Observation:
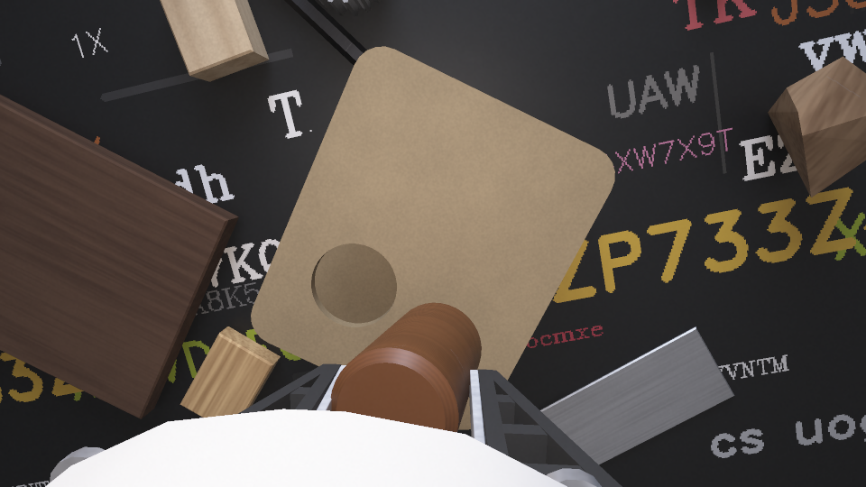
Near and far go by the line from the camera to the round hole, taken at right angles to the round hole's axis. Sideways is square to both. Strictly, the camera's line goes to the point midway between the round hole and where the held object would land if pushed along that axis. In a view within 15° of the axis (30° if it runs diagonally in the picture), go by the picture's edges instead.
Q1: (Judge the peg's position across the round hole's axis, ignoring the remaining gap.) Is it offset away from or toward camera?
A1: Away
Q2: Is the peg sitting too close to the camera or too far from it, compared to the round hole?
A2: Too far
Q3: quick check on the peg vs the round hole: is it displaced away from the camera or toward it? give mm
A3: away from the camera, 4 mm
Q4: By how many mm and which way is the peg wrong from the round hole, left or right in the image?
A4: 27 mm right
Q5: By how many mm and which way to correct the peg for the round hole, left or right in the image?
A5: 27 mm left
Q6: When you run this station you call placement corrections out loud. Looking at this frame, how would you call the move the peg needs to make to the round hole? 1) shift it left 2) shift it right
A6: 1
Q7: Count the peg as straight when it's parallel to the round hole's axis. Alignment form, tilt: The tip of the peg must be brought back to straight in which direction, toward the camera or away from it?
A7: The tip must be brought back 2° toward the camera.
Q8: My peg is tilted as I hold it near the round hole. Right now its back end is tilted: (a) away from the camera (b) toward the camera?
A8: b
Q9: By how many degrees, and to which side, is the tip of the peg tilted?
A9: 10° to the right
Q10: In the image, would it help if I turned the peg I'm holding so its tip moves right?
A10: No
